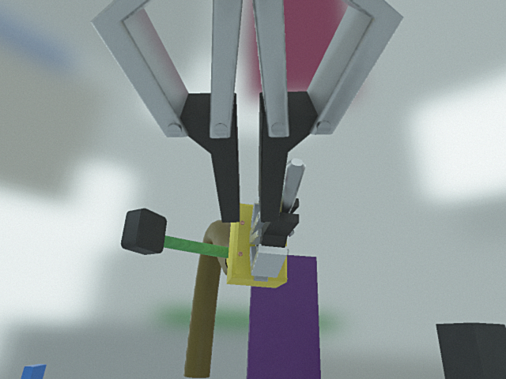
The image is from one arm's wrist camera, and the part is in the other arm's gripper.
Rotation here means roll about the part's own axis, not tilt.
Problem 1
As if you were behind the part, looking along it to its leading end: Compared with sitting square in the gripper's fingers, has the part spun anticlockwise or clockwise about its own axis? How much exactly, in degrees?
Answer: Anticlockwise, 11°

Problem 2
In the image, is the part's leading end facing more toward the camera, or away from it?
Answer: Toward
